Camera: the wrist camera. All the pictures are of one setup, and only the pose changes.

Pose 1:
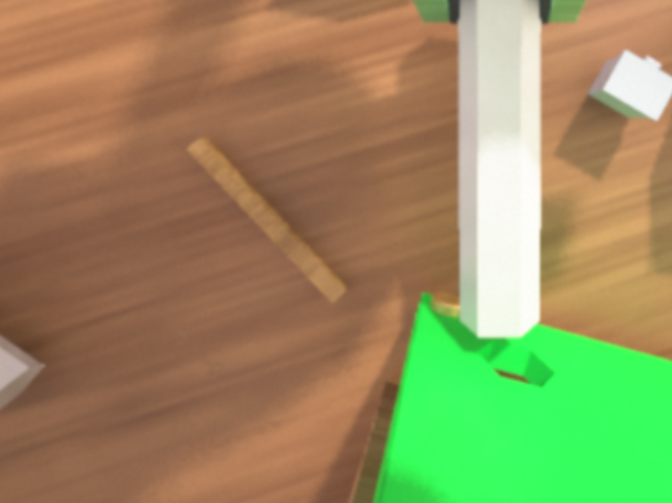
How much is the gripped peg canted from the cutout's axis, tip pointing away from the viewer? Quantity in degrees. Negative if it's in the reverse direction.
5
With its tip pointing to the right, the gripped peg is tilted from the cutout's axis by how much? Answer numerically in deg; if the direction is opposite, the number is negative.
17
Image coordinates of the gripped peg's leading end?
(499, 320)
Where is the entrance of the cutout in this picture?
(516, 362)
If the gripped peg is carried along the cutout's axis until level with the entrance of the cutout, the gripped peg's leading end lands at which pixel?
(488, 356)
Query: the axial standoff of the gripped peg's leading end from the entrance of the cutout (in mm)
7

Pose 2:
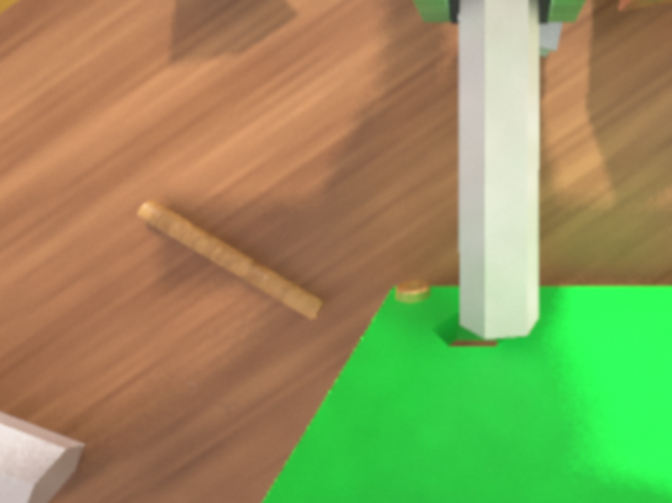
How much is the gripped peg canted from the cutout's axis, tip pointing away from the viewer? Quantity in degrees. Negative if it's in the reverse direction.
0
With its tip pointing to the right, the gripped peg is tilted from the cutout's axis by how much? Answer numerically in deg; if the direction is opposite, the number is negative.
0
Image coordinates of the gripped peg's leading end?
(499, 321)
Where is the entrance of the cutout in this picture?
(473, 329)
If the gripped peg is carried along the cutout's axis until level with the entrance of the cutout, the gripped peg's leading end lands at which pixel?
(499, 328)
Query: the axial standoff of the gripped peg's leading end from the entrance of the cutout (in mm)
1

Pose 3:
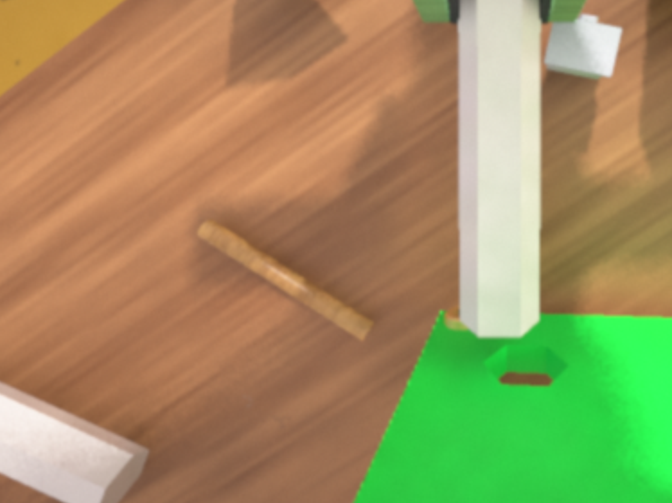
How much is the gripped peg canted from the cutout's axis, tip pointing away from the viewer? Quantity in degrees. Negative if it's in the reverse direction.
0
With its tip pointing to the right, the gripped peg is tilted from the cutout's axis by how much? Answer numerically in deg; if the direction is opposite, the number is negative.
0
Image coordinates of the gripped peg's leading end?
(499, 320)
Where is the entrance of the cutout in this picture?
(525, 364)
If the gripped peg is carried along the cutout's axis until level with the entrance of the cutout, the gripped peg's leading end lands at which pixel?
(499, 357)
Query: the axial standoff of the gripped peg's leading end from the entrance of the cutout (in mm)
7

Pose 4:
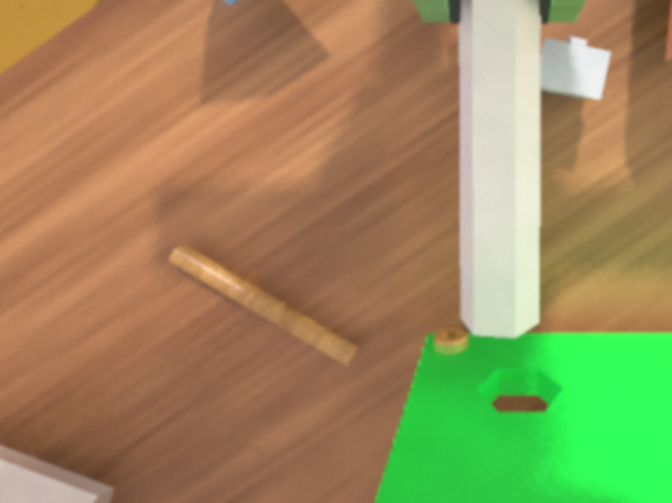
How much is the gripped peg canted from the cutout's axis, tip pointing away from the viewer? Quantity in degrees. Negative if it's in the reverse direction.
0
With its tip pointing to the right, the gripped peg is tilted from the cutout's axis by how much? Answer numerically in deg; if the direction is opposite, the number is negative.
0
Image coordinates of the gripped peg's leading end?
(499, 320)
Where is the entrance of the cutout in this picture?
(519, 388)
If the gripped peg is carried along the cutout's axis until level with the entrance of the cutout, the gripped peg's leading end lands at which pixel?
(499, 380)
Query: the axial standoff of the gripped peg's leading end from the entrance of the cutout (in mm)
11

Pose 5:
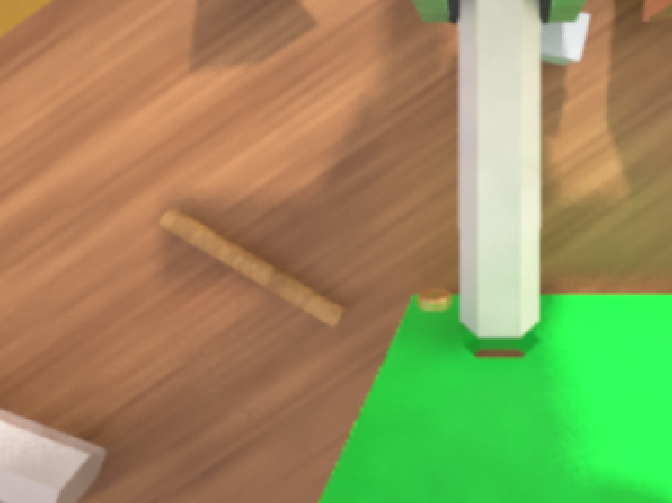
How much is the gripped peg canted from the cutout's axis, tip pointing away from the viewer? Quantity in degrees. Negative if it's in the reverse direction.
0
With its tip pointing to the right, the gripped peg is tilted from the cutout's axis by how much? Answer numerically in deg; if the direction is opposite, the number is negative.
0
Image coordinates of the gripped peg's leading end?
(499, 320)
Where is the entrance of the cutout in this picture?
(499, 339)
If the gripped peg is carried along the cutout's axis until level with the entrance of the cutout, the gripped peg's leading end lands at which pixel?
(499, 339)
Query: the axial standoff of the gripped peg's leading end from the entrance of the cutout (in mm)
3

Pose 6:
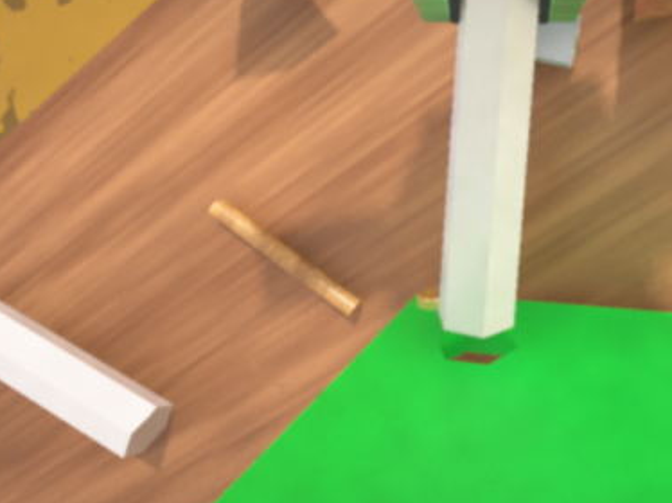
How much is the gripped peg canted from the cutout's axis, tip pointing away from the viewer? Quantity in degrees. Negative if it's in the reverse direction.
1
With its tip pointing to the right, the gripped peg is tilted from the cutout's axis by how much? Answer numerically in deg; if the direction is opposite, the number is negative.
-4
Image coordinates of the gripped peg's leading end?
(475, 318)
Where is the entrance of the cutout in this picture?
(476, 343)
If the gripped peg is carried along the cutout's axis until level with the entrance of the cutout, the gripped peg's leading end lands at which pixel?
(475, 343)
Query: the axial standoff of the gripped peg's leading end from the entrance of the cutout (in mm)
4

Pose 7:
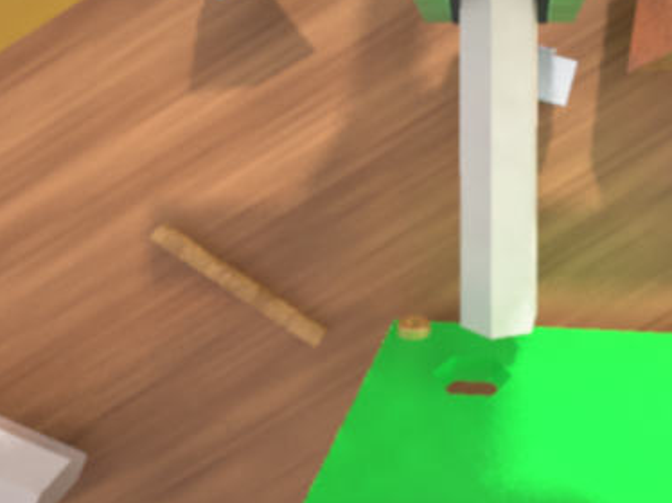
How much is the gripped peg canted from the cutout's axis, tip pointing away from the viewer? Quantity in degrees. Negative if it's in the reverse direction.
0
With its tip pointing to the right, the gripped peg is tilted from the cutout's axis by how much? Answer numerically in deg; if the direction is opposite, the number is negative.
3
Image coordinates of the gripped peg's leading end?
(499, 320)
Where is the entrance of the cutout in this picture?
(472, 374)
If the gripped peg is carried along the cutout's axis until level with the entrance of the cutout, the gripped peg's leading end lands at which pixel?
(496, 383)
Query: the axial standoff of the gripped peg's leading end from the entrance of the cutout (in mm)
11

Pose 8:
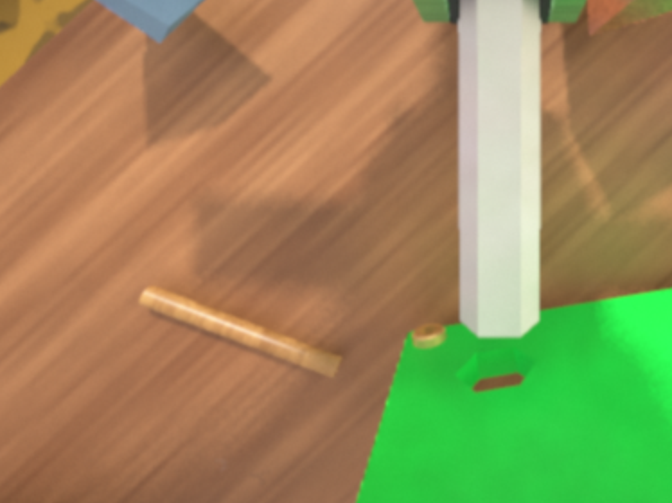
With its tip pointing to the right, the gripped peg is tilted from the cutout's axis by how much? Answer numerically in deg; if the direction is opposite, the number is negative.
-8
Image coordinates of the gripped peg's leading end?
(499, 320)
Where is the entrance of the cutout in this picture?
(496, 367)
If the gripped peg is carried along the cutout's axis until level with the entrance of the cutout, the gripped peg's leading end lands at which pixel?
(506, 368)
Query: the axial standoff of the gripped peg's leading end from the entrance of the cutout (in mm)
9
